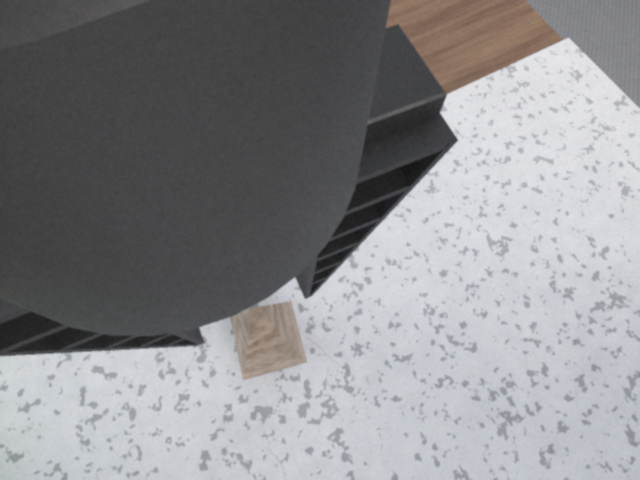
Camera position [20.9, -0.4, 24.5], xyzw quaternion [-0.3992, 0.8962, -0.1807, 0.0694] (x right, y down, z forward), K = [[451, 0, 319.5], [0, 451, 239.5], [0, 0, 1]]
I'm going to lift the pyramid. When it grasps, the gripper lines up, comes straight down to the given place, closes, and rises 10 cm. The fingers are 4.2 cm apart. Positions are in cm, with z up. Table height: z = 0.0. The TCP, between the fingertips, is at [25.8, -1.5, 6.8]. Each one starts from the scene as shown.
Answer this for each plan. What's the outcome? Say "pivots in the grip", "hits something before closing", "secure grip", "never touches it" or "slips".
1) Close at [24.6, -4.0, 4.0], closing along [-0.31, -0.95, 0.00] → hits something before closing
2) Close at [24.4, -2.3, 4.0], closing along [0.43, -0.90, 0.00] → slips
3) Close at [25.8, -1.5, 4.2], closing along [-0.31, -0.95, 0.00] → secure grip
